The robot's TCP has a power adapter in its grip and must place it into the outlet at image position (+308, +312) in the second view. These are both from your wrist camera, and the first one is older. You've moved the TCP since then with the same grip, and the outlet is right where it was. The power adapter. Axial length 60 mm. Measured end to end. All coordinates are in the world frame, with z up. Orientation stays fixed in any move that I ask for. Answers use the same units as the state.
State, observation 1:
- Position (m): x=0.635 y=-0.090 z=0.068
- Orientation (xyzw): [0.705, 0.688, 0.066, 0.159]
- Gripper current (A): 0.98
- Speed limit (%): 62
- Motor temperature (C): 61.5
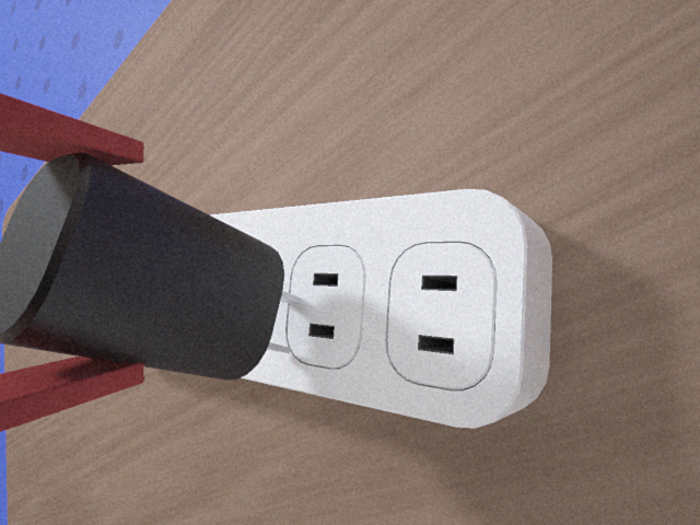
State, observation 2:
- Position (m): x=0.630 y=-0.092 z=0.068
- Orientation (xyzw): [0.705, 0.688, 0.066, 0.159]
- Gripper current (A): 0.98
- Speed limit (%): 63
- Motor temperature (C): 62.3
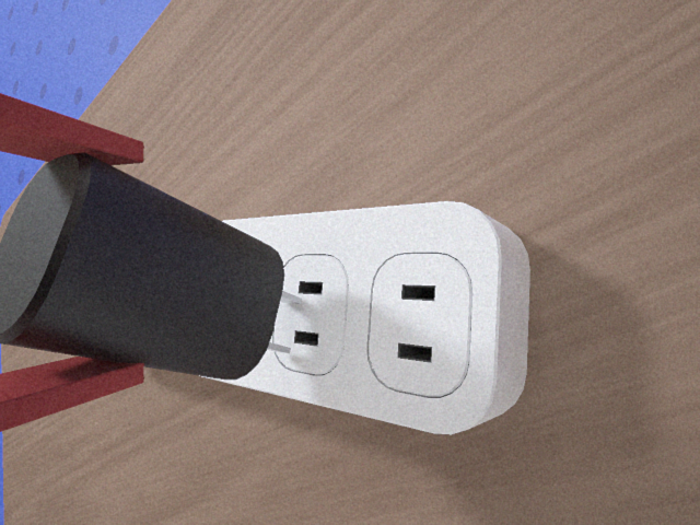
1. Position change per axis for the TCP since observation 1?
x=-0.005 y=-0.002 z=0.000

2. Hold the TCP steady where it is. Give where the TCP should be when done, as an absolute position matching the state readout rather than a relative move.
x=0.630 y=-0.092 z=0.068

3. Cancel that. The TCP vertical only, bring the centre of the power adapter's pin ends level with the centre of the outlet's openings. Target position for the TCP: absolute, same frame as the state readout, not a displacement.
x=0.630 y=-0.092 z=0.066
